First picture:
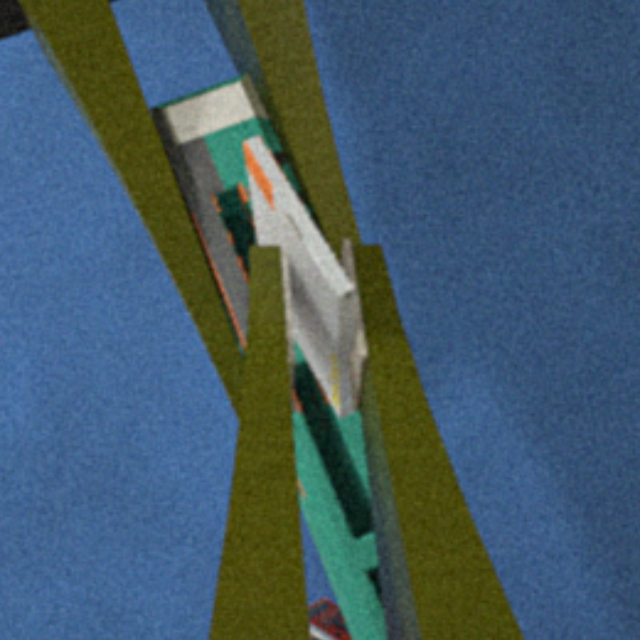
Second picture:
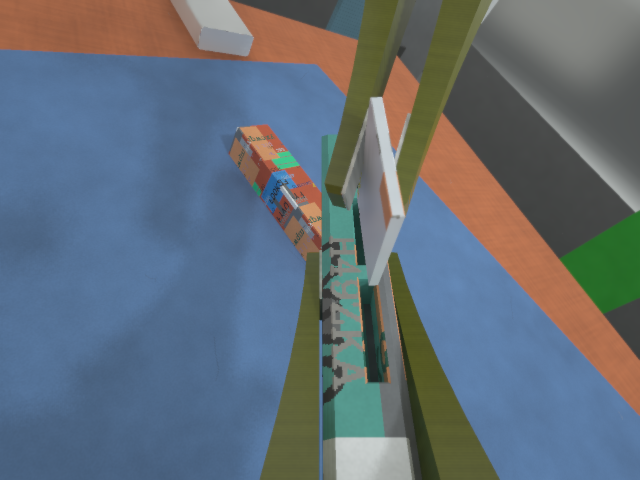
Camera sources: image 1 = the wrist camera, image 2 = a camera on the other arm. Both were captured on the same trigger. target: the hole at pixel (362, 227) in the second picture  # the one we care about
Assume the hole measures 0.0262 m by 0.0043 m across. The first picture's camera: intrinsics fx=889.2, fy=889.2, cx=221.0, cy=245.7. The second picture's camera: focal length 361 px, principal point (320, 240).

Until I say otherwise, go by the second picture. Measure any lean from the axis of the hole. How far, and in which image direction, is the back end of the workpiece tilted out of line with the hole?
2° to the right
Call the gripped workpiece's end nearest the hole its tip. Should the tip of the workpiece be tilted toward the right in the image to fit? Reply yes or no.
yes
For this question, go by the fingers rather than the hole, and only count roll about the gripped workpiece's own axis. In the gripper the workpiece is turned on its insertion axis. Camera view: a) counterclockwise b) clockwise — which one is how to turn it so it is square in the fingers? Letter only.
b
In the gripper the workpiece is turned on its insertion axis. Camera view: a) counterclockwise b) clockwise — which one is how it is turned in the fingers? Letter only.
a
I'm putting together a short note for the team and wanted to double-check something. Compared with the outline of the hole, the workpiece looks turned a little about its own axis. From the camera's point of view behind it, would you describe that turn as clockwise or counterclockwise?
Counterclockwise
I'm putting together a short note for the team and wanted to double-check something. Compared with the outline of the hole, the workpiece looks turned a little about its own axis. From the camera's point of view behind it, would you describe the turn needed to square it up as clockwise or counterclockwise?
Clockwise
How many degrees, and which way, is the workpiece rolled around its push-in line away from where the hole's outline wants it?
4° counterclockwise.
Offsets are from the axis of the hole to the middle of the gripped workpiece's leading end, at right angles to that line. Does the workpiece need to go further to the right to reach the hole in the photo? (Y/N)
N
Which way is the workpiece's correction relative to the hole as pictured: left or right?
Left
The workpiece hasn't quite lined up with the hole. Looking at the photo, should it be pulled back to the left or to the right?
It should be pulled back to the left.
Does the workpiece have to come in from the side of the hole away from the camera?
No
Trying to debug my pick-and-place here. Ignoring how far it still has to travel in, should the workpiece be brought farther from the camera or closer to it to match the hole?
Farther
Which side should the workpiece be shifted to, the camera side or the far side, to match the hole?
The far side, 13.5 mm.
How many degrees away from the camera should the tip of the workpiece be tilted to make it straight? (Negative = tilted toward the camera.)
-16°
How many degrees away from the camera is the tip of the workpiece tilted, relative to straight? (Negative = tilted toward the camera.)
16°
